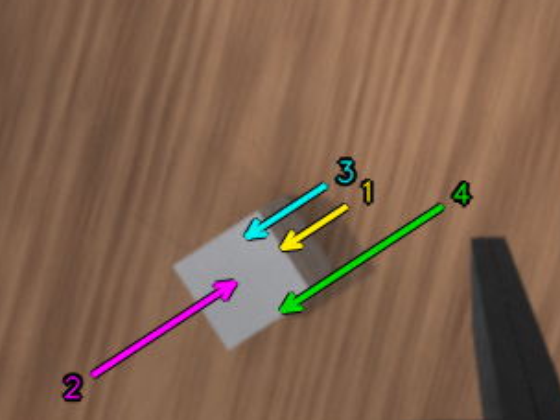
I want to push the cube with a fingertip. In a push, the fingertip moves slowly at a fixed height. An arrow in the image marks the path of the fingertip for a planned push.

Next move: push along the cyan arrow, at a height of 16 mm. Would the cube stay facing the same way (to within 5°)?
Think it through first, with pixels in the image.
The push goes from (324, 186) to (248, 235).
In the image, it goes mostly left.
The center of mass is at (259, 265).
The push's line passes above the center of mass.
Pushing left, above the center of mass, turns it counterclockwise.
Answer: No
